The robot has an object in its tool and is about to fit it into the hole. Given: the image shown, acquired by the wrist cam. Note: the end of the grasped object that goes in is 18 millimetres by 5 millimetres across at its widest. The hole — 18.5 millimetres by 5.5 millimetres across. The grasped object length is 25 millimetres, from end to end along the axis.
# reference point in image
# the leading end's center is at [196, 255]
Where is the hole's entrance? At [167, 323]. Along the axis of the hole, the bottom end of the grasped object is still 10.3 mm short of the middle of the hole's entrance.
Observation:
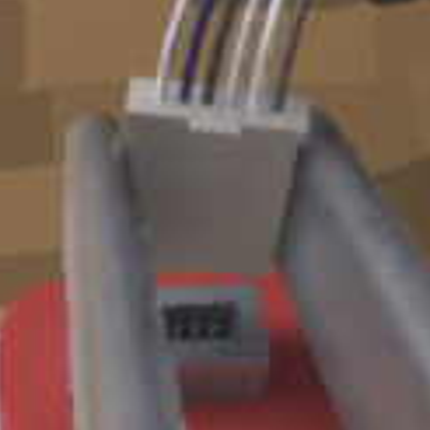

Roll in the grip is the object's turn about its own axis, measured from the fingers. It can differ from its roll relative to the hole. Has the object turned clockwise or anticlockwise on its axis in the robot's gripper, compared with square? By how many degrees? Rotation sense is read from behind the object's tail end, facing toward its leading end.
11.2° clockwise

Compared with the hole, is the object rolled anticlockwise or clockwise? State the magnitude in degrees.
11.2° clockwise

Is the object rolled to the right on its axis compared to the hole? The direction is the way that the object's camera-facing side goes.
no

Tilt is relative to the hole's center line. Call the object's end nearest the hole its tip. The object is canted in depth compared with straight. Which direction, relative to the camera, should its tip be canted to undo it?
Away from the camera

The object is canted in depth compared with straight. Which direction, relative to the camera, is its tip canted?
Toward the camera

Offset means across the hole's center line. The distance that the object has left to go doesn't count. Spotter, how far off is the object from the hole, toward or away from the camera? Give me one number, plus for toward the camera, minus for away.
-4 mm

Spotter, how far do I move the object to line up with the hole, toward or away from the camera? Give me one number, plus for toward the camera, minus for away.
+4 mm

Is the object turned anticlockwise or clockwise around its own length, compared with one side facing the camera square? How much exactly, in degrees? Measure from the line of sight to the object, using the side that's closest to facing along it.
1.5° anticlockwise

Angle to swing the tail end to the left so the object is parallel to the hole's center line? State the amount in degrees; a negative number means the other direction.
0.6
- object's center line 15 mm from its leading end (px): [209, 170]
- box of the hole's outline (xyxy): [94, 302, 242, 343]
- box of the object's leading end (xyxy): [120, 230, 270, 279]
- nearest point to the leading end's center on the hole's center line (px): [173, 278]
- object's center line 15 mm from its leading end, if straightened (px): [206, 178]
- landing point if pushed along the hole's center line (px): [189, 300]
